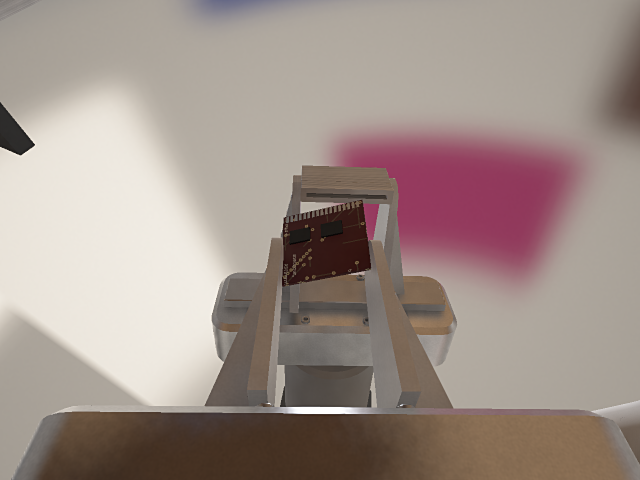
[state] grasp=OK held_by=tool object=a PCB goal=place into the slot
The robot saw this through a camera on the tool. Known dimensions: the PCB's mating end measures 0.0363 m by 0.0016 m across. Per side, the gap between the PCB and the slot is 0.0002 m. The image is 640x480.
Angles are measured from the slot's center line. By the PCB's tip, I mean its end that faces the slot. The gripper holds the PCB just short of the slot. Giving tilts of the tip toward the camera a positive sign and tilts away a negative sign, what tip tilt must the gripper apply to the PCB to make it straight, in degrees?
-16°
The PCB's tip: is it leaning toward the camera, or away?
toward
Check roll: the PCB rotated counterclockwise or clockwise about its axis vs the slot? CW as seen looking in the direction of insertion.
counterclockwise
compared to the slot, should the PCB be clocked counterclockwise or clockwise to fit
clockwise
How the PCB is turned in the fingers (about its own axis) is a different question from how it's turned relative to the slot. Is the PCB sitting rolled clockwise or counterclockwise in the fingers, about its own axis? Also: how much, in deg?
counterclockwise, 19 deg
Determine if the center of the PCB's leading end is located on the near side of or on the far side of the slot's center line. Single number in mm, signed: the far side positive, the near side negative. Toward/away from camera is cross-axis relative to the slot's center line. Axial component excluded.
2.1
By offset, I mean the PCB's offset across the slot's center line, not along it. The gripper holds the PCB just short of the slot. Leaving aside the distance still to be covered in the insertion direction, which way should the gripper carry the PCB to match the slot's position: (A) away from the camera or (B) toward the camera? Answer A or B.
B
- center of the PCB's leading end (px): [322, 209]
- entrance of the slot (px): [347, 196]
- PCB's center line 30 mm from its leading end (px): [325, 264]
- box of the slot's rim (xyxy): [306, 192, 387, 199]
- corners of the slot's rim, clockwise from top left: [306, 192], [387, 195], [387, 199], [306, 197]
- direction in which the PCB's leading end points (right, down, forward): [-0.03, -0.77, 0.63]
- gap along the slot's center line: 6.2 mm
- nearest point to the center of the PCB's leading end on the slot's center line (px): [348, 202]
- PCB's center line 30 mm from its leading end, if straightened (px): [324, 249]
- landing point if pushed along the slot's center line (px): [322, 202]
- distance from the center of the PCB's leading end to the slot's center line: 11.7 mm
